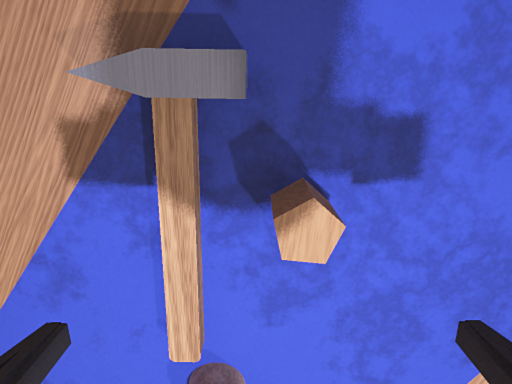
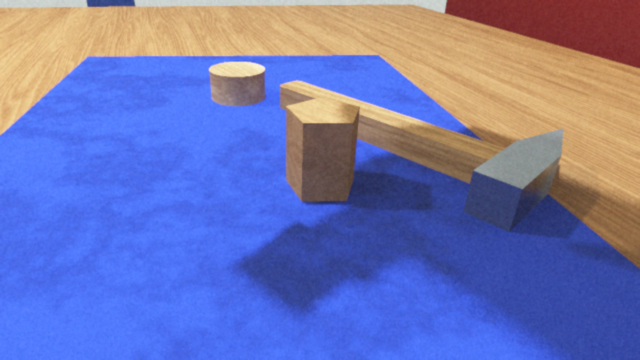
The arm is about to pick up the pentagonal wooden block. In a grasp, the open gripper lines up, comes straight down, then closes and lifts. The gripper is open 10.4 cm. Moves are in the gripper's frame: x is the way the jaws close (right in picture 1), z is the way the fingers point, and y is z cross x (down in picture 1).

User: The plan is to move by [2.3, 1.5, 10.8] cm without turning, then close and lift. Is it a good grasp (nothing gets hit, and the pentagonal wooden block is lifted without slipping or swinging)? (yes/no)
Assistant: yes

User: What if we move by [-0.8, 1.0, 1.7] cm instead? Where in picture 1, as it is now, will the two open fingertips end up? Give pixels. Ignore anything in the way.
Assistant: [80, 323] and [397, 321]

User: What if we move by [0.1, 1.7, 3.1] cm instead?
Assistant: [125, 313] and [403, 312]

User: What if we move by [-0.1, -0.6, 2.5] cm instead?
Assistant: [104, 265] and [411, 263]

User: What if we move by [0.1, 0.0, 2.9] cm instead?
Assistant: [117, 276] and [409, 274]

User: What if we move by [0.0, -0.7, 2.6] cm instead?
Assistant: [108, 263] and [415, 261]
